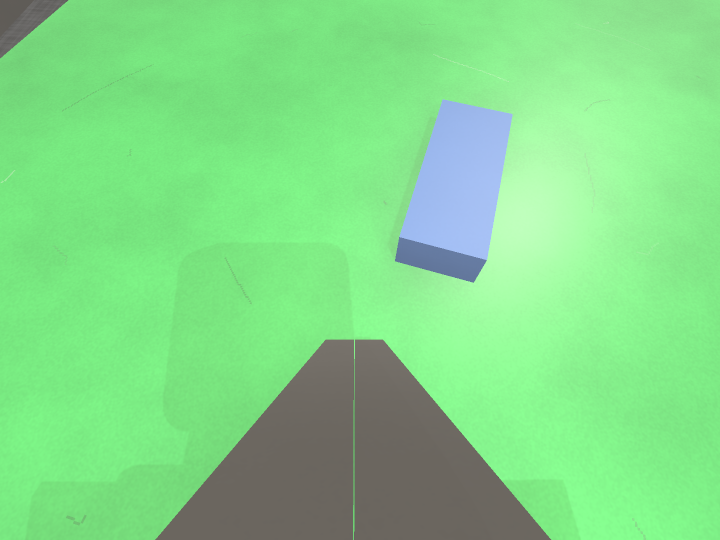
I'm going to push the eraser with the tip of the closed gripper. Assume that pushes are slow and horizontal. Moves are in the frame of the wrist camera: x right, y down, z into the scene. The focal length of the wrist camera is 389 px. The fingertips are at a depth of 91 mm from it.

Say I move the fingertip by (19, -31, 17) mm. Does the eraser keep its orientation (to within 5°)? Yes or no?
Yes

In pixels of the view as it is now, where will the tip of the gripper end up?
(424, 242)
